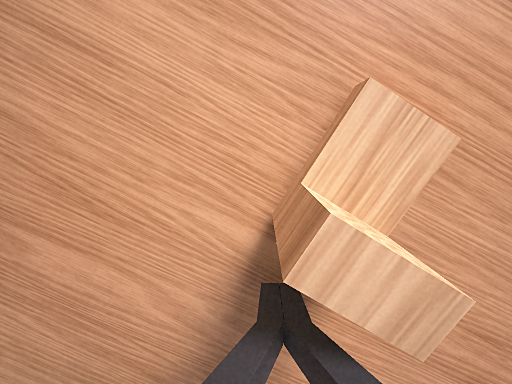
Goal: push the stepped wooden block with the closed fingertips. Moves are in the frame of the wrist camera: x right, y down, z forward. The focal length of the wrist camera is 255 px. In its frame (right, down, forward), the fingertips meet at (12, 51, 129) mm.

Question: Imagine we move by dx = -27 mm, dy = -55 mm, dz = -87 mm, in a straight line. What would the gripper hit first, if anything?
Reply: The stepped wooden block
